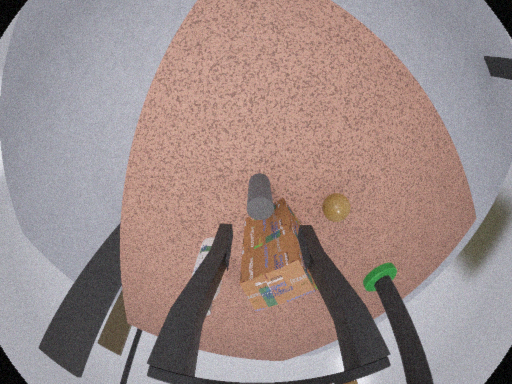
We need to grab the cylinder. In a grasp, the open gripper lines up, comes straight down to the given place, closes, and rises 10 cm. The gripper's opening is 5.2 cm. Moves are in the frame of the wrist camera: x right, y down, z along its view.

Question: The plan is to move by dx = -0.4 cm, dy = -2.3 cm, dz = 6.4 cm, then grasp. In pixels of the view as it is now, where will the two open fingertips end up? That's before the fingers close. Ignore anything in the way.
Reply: (235, 198) and (282, 199)

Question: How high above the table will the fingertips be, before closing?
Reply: 3.7 cm

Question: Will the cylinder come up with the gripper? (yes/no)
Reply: yes
